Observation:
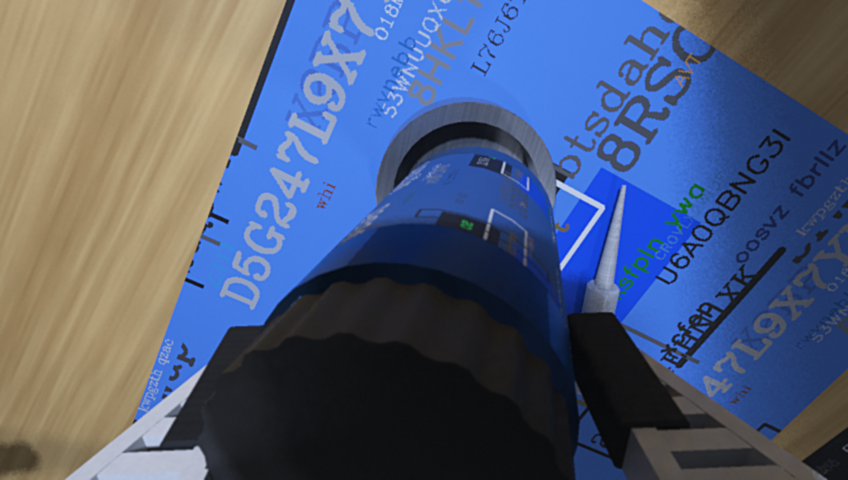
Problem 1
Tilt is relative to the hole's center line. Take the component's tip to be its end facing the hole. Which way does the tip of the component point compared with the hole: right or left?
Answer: Right
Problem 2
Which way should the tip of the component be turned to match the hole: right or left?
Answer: Left
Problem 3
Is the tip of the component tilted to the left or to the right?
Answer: The tip is tilted to the right.
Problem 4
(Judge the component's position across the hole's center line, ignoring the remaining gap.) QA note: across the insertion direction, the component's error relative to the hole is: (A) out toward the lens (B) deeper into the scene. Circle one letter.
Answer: B
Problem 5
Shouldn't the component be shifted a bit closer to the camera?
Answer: Yes
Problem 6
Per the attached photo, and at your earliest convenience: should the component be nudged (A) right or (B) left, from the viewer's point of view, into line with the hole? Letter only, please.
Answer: A
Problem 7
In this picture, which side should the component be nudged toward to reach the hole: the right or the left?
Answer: It should be nudged toward the right.
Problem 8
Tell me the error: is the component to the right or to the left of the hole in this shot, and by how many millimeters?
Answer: To the left, 1 millimeter
